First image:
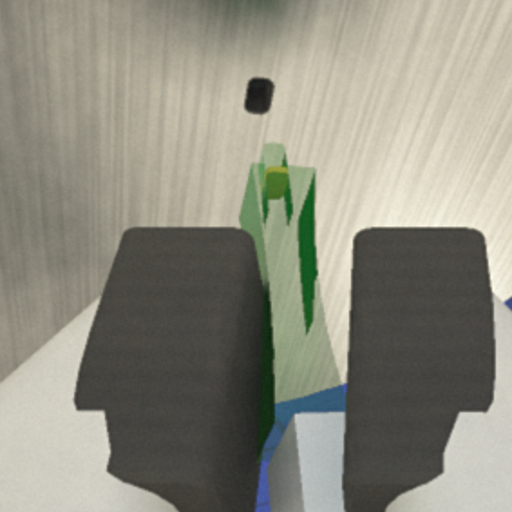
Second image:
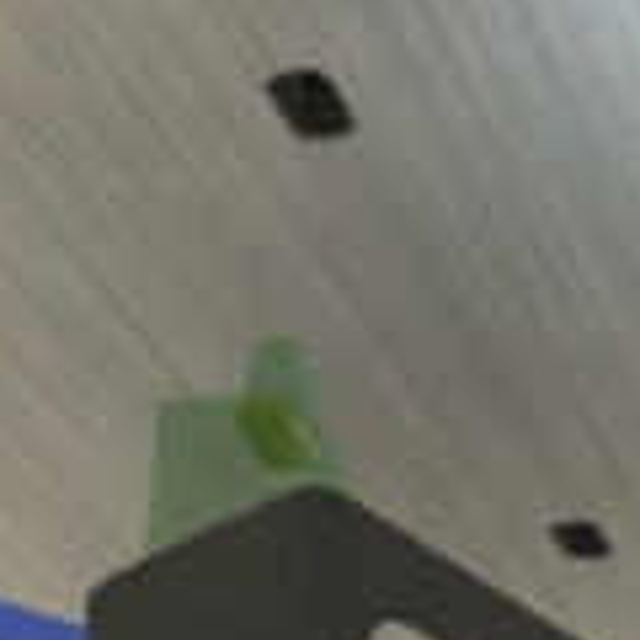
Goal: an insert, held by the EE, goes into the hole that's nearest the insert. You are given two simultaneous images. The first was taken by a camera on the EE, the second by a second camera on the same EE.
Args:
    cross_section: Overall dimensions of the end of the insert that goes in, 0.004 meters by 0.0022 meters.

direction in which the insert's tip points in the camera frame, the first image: [-0.16, -0.85, 0.50]
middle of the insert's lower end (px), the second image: (289, 366)
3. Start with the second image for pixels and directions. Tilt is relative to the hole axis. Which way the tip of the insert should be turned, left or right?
It should be turned to the left.
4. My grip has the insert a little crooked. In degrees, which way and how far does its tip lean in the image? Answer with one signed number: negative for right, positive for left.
-6°
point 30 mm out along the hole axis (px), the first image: (280, 316)
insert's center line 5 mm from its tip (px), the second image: (265, 467)
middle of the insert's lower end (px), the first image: (271, 156)
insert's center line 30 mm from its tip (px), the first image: (304, 457)
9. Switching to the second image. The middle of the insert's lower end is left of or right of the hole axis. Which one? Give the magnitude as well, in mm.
right, 0.3 mm
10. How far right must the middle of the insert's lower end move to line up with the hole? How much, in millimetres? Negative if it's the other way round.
-0.3
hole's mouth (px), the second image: (311, 106)
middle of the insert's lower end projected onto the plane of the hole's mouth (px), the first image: (264, 85)
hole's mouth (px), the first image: (259, 96)
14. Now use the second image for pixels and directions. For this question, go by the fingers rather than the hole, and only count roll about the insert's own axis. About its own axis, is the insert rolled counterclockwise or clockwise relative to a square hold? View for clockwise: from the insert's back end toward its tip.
clockwise
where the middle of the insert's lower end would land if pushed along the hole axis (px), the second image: (317, 128)
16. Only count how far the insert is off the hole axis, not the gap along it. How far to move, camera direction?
1.5 mm toward the camera.
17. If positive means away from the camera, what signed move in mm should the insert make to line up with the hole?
-1.5 mm
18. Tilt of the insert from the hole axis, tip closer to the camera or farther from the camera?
farther
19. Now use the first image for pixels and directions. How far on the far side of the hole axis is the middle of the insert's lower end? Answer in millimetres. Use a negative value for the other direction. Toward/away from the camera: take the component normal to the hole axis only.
-1.3
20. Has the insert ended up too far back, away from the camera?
No
